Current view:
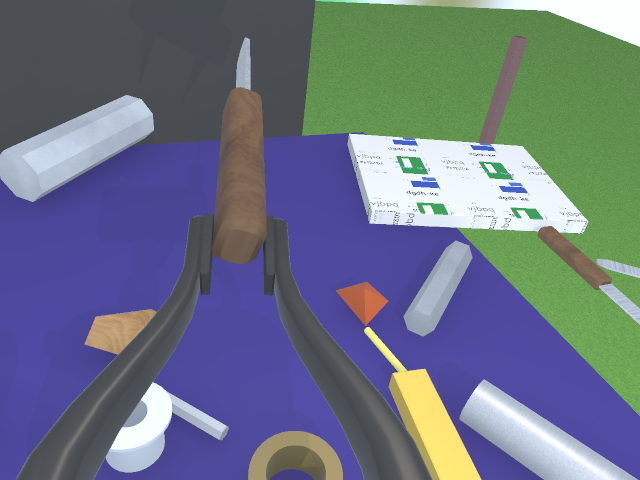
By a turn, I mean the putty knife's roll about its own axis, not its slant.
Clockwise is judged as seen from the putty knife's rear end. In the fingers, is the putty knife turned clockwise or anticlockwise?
clockwise
